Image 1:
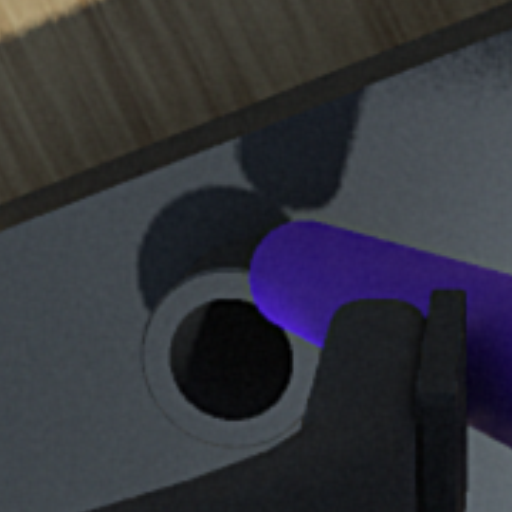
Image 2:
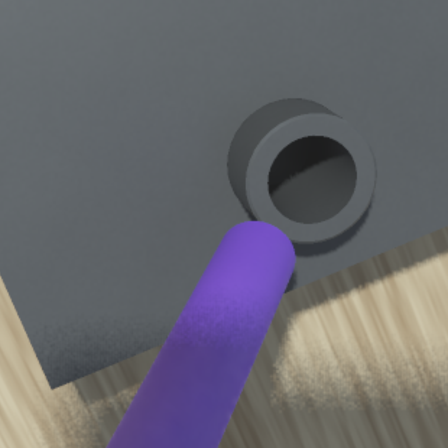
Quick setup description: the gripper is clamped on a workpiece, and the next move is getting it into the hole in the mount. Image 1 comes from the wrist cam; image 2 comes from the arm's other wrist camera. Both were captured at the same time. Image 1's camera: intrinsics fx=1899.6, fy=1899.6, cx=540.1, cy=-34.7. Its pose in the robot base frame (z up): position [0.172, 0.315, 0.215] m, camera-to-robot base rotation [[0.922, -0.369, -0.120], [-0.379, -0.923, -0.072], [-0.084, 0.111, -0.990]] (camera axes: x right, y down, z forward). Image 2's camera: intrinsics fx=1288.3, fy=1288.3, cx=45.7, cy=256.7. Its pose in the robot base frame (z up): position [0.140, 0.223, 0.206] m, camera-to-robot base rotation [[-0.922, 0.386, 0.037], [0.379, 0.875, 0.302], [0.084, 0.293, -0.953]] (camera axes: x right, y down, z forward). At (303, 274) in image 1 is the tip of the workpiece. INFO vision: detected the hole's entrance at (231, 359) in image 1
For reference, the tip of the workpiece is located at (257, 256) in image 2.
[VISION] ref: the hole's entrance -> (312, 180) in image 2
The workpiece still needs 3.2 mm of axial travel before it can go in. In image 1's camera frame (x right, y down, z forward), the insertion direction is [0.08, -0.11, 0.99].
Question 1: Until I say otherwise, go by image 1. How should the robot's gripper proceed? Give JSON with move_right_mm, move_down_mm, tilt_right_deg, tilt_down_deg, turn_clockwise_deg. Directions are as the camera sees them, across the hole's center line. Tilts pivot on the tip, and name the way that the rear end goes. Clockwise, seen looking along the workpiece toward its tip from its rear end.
{"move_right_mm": -7.8, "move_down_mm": 9.3, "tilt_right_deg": -25, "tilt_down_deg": 10, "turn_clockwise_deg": 0}
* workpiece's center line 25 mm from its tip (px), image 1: (374, 303)
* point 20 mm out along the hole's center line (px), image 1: (173, 434)
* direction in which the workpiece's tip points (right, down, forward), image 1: [-0.35, 0.06, 0.94]
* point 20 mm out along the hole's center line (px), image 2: (360, 220)
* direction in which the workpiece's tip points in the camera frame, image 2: [0.35, -0.43, 0.83]
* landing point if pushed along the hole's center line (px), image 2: (251, 249)
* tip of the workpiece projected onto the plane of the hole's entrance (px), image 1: (310, 265)
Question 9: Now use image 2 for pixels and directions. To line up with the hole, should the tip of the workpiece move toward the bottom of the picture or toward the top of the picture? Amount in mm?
9 mm up
